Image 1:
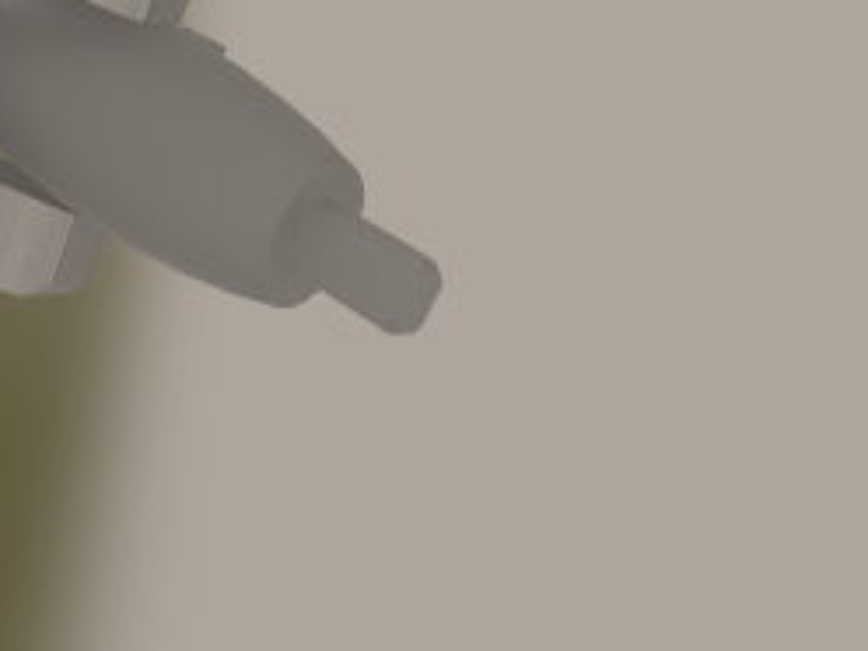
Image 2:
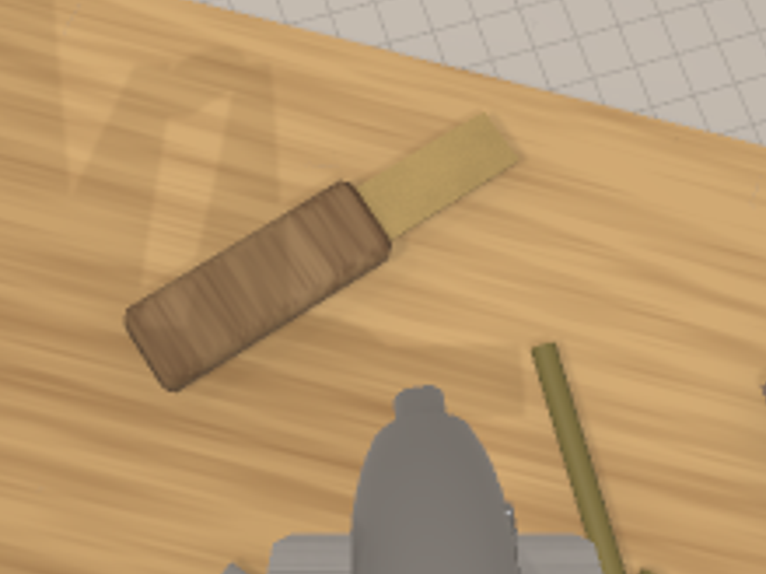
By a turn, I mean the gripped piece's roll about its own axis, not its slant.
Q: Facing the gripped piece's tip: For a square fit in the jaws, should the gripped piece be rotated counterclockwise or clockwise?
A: Counterclockwise
